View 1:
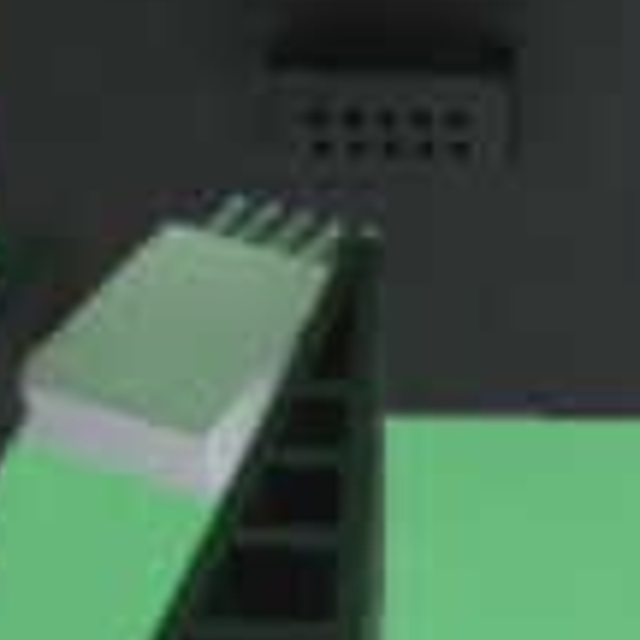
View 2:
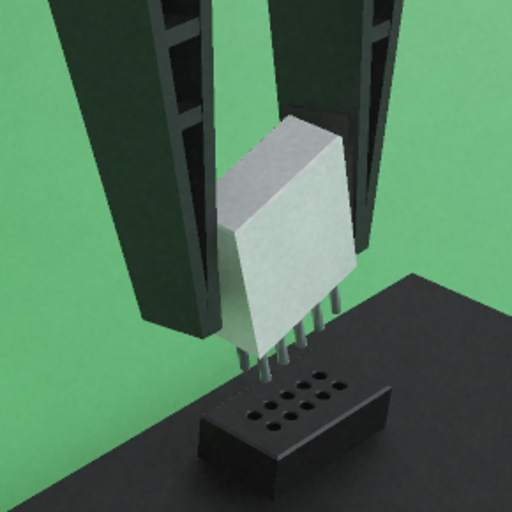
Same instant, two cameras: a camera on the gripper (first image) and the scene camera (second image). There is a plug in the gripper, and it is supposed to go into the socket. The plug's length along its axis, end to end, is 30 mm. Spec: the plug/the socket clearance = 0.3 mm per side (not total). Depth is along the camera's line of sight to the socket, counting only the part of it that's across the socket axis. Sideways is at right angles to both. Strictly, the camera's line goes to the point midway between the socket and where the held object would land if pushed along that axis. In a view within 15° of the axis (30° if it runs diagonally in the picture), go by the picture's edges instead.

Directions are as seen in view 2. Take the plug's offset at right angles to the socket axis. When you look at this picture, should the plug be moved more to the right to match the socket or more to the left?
right
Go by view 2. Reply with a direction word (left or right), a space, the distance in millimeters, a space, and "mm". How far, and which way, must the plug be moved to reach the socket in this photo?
right 1.7 mm
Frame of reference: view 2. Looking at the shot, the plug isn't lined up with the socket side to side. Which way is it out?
Left
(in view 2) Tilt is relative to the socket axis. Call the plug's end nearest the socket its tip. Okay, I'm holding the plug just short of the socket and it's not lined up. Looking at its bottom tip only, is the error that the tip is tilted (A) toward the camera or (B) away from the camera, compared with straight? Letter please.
B
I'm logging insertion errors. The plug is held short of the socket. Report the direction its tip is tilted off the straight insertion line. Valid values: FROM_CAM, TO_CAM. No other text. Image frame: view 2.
FROM_CAM
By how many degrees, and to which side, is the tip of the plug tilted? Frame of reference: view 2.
11° to the right
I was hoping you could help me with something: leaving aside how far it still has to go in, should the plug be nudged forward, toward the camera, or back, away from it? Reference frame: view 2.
back
